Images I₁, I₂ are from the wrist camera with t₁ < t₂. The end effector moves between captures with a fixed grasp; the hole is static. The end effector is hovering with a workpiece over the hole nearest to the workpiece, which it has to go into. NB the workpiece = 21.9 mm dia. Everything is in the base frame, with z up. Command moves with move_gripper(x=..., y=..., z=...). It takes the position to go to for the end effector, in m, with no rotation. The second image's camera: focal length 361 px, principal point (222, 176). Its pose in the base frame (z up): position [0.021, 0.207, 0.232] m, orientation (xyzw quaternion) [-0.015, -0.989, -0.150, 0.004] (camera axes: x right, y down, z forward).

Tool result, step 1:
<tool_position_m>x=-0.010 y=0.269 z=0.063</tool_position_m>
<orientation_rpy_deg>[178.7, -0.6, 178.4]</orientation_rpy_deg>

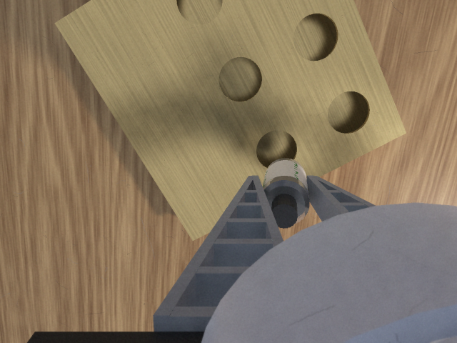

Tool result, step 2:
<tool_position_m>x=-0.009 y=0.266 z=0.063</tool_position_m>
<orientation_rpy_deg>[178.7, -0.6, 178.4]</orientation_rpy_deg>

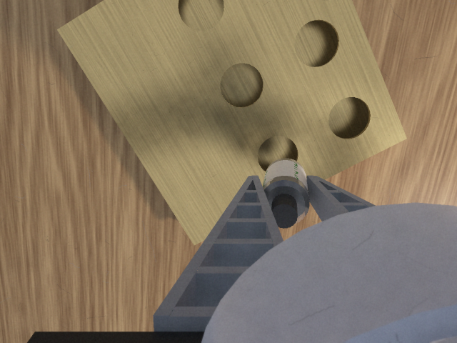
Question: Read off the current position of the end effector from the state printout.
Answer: x=-0.009 y=0.266 z=0.063
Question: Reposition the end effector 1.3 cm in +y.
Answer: move_gripper(x=-0.009, y=0.279, z=0.063)
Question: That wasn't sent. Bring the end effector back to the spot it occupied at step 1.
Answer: move_gripper(x=-0.010, y=0.269, z=0.063)
